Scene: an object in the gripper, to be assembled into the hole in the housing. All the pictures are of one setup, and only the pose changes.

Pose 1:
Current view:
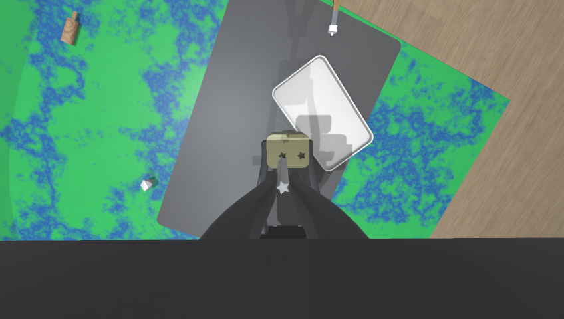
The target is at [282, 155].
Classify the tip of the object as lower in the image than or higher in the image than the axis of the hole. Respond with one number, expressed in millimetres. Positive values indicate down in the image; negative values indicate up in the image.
0
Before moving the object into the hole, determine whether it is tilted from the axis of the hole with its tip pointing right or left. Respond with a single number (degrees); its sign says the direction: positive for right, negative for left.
0
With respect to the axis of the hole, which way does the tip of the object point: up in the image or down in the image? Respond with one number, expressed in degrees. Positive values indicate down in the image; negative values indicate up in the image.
0
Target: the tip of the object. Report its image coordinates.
[282, 160]

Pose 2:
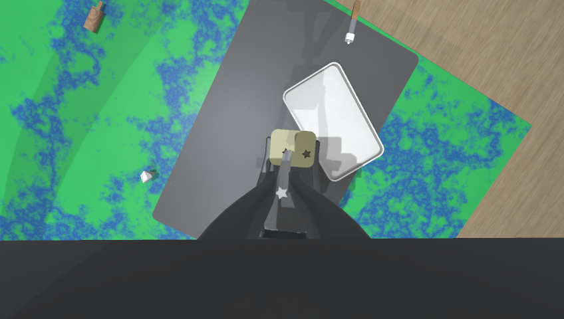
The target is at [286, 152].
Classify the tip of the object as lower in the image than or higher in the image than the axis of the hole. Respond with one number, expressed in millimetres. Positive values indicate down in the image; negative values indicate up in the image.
0
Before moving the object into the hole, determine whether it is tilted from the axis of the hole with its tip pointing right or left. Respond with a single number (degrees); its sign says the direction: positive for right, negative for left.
1
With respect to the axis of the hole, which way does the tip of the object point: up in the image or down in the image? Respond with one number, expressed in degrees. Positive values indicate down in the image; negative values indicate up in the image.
-11
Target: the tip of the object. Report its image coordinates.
[287, 153]

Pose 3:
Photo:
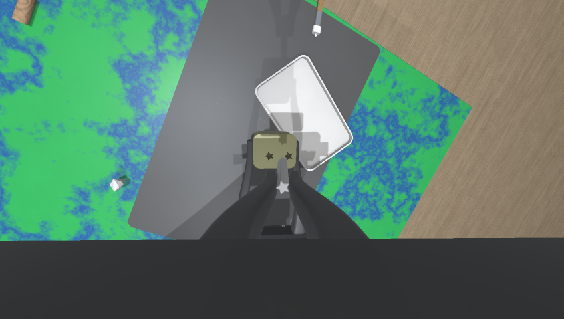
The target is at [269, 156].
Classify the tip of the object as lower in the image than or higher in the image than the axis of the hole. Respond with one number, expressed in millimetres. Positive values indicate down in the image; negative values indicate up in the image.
0
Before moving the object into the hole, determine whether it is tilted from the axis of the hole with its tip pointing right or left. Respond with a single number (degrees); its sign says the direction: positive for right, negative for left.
6
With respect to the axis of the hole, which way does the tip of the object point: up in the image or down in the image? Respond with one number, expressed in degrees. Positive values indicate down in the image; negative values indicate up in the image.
1
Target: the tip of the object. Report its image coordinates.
[282, 160]

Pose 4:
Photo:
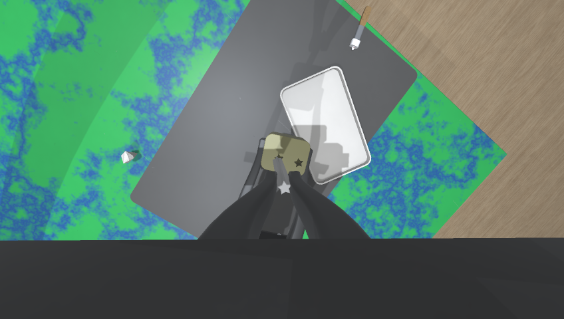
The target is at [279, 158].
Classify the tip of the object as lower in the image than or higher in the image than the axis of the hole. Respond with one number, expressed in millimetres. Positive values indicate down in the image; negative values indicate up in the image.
-1
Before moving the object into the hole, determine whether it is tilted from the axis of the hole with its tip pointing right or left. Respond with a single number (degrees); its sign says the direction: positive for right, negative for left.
-4
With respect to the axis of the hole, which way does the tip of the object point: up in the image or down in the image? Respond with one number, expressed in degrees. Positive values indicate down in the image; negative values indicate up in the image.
-1
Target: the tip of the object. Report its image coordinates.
[277, 160]
